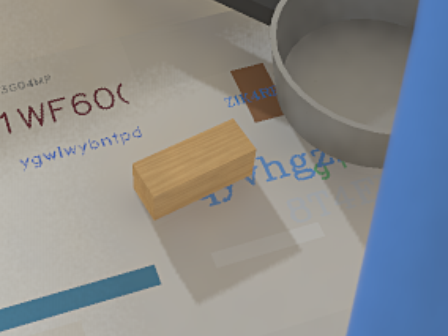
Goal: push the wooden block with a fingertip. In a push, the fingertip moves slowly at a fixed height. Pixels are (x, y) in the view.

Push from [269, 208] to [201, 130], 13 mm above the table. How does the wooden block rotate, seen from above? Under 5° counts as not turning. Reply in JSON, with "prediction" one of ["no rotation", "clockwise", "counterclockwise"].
{"prediction": "counterclockwise"}
